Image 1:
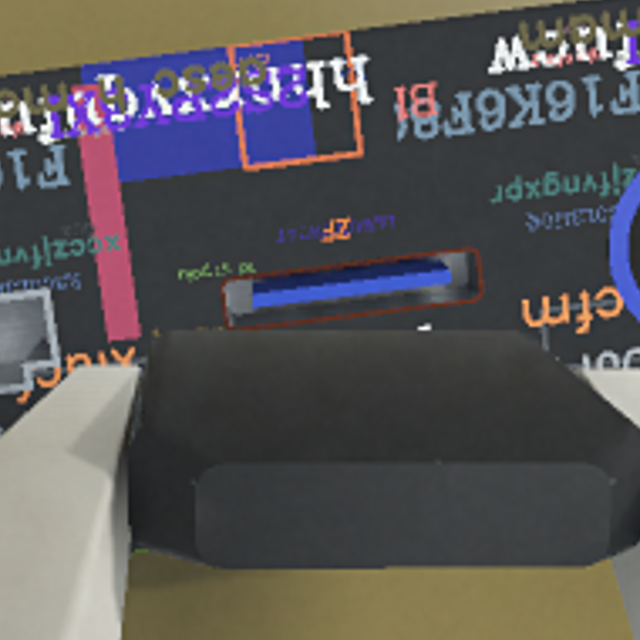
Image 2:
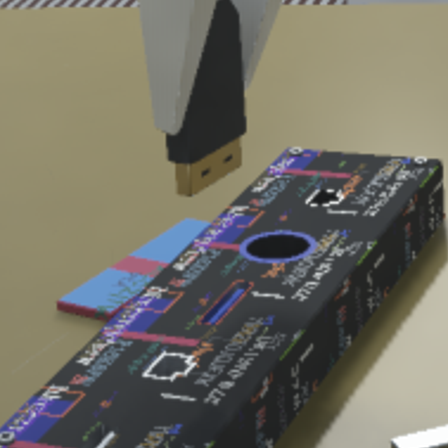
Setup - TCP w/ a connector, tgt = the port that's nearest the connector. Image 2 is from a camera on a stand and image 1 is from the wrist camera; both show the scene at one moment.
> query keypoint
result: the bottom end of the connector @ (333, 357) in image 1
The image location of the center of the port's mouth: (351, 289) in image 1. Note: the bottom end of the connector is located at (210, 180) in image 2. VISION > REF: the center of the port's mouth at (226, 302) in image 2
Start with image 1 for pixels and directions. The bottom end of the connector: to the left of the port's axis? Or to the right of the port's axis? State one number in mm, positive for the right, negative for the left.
-4
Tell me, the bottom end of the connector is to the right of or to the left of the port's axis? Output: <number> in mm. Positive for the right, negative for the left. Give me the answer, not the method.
-4
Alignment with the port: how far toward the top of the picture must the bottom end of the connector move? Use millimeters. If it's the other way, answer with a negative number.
0
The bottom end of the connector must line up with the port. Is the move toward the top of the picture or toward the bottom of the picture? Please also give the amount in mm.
0 mm
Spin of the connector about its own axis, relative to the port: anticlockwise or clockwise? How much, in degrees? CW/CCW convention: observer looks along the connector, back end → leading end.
clockwise, 7.6°
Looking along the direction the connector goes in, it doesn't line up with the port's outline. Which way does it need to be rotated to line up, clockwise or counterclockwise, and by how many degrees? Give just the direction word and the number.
counterclockwise 7.6
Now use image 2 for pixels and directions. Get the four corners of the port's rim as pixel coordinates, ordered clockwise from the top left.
(236, 281), (253, 283), (215, 324), (198, 322)
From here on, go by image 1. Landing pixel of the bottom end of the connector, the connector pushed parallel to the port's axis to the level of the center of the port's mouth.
(319, 293)
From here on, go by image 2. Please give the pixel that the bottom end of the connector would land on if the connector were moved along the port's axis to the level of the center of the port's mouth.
(221, 308)
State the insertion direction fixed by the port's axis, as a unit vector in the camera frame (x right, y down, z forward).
[0.09, 0.96, 0.28]
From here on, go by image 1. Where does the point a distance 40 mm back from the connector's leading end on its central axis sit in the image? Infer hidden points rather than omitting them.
(386, 476)
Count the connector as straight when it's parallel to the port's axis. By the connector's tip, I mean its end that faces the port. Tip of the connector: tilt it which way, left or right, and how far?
2.1° to the right
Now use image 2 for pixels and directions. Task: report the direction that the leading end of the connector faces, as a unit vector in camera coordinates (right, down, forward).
[0.08, 0.97, 0.24]
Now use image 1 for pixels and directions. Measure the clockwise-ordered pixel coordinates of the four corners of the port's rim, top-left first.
(223, 281), (475, 250), (480, 297), (229, 329)
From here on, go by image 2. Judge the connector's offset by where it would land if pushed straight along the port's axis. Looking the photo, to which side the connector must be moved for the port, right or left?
Right
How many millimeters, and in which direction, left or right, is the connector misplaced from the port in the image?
2 mm, left
